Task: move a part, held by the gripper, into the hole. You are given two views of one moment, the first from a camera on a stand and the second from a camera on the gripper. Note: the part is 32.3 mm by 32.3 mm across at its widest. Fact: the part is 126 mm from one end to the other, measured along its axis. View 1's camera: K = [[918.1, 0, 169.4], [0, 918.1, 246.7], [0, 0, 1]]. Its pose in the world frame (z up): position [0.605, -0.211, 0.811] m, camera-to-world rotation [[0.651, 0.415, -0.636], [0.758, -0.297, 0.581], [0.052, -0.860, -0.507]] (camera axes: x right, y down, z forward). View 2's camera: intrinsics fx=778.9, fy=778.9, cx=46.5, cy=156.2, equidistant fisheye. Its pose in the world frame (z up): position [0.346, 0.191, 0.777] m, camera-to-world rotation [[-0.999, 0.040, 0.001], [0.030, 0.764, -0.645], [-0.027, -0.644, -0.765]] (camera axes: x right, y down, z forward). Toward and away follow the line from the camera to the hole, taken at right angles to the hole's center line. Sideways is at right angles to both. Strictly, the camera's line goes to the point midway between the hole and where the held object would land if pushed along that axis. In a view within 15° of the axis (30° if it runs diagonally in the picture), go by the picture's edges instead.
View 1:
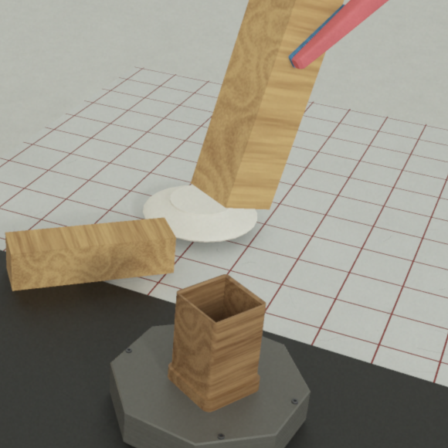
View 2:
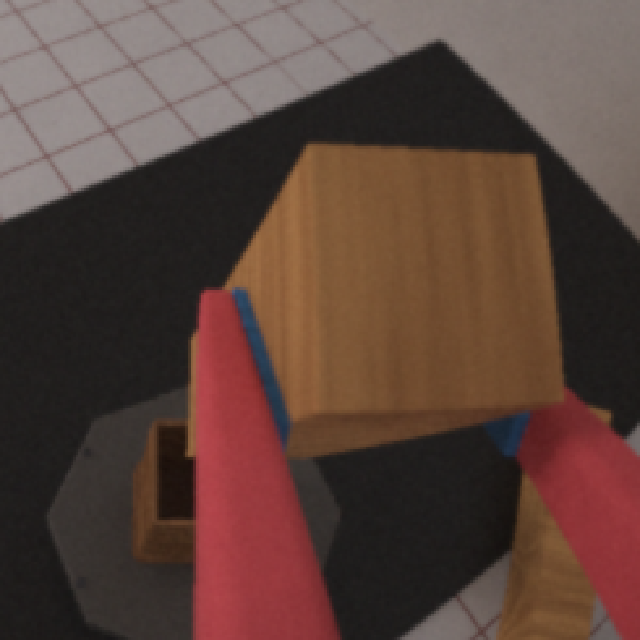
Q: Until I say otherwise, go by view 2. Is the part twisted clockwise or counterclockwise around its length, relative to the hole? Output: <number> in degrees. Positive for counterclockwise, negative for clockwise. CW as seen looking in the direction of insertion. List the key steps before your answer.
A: Across its tip, its midline runs from (246, 458) to (249, 341)
Matched to the hole, that would run from (248, 458) to (247, 341)
So it's rolled about 2° clockwise
Answer: -2
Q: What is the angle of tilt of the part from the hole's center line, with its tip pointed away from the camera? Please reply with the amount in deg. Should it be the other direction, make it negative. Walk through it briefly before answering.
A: Tip at (248, 399)
50 mm back along its center line: (293, 372)
If it were straight, that would be at (292, 310)
The difference has a component of 50.9 px closer to the camera
At about 4.07 px/mm, that's 50.9 / 4.07 = 12.5 mm
Its top leans asin(12.5 / 50) = 14° that way, so its tip points farther from the camera
Answer: 14
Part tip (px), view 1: (229, 196)
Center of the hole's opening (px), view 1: (221, 297)
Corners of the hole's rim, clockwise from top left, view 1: (179, 292), (225, 275), (262, 303), (216, 321)
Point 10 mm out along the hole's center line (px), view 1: (222, 283)
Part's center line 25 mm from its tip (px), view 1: (244, 154)
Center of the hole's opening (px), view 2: (207, 470)
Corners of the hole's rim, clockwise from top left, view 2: (157, 424), (253, 424), (258, 517), (158, 518)
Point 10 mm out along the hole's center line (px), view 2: (212, 462)
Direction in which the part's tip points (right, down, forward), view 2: [0.06, 0.41, 0.91]
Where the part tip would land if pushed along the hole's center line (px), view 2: (210, 471)
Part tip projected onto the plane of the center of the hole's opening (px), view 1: (220, 296)
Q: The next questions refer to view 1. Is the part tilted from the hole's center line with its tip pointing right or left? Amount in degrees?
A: 13 degrees left
